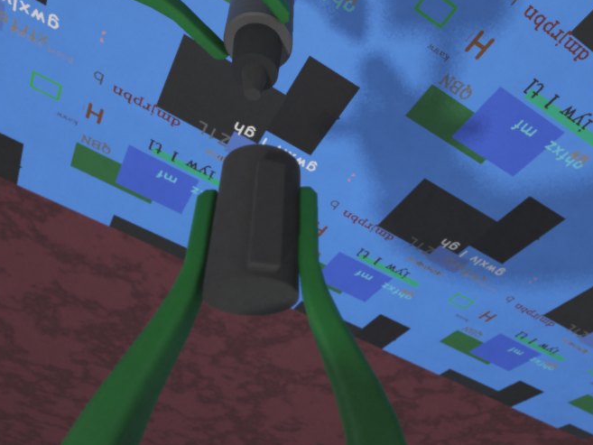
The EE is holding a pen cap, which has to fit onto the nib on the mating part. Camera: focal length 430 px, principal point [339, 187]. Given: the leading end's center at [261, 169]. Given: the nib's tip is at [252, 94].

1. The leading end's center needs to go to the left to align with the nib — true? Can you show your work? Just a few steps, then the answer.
Leading end at [261, 169], nib at [252, 94]
Gap along the axis ≈ 24.5 mm
Pushed straight on, it lands at [267, 100]
Its miss has a component of 15.8 px to the right
Scale that way ≈ 3.81 px/mm
Offset = 15.8 / 3.81 = 4.1 mm
Answer: Yes

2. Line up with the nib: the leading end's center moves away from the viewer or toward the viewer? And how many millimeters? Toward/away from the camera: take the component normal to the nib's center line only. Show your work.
Leading end at [261, 169], nib at [252, 94]
Gap along the axis ≈ 24.5 mm
Pushed straight on, it lands at [267, 100]
Its miss has a component of 3.9 px away from the viewer
Scale that way ≈ 2.87 px/mm
Offset = 3.9 / 2.87 = 1.4 mm
Answer: 1.4 mm toward

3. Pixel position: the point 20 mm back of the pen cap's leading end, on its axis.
[255, 243]

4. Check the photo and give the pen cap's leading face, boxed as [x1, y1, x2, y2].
[222, 143, 300, 192]

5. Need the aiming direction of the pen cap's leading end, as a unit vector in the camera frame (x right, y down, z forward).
[-0.05, -0.79, 0.61]

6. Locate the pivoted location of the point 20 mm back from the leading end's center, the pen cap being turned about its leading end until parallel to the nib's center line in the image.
[255, 243]
